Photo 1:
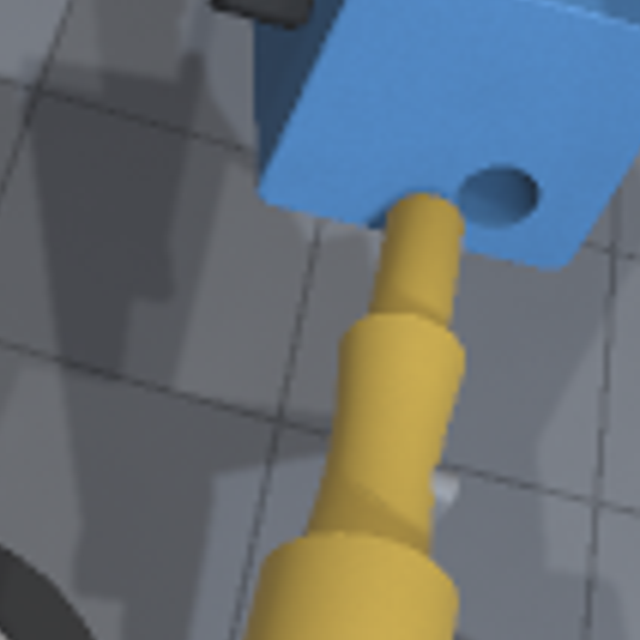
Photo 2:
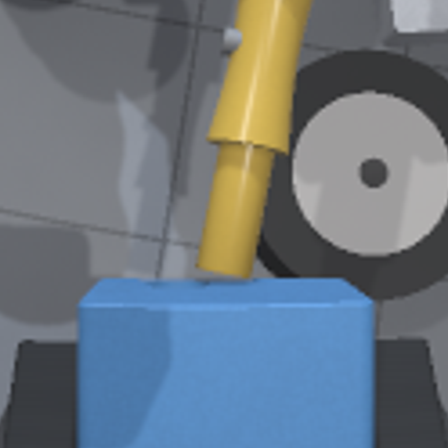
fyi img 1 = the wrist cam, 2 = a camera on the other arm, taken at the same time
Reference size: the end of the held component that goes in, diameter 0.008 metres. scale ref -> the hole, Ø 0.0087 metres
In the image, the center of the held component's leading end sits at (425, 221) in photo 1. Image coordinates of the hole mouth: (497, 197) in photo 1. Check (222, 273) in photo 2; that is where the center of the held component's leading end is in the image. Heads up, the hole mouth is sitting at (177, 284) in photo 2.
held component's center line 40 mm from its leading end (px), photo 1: (367, 539)
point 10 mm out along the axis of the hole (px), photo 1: (509, 267)
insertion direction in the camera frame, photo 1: [0.00, -0.60, 0.80]
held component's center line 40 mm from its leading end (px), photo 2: (273, 6)
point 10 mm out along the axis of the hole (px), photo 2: (178, 213)
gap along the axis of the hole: 1.2 mm
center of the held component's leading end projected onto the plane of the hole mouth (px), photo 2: (222, 281)
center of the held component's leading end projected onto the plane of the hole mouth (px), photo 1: (424, 213)

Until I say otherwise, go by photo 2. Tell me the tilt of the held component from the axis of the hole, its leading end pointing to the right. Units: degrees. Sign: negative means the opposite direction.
-11.1

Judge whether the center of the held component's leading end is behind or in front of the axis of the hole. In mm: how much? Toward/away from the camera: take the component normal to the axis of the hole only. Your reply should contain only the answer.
behind, 4.3 mm

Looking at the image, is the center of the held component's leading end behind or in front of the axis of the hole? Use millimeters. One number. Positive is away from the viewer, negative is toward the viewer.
4.3

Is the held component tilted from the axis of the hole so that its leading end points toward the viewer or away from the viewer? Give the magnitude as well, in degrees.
toward, 4.7°

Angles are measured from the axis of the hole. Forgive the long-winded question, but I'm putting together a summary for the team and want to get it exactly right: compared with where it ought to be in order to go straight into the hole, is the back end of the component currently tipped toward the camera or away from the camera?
Away

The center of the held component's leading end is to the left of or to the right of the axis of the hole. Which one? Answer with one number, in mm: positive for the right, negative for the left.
6.2

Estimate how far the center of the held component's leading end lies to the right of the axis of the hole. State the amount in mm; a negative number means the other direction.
6.2

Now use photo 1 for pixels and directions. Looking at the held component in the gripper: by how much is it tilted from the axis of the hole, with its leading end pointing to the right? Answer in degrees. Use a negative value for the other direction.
11.9

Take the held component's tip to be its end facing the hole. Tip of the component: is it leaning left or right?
Right.
